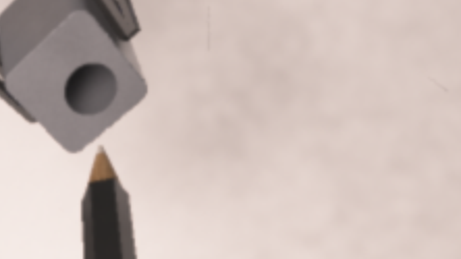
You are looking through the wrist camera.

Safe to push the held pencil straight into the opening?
No. Swing the held pencil's rear end 5.2° right and 4.4° to the far side, pivoting on its leading end. Shift the held pencil 1.3 mm right and 4.9 mm to the near side. Then guide it straight in.
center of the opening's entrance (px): (90, 89)
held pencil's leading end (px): (100, 146)
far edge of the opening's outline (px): (97, 113)
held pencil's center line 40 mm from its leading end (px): (109, 256)
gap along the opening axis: 15.0 mm
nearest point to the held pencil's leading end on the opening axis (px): (100, 125)
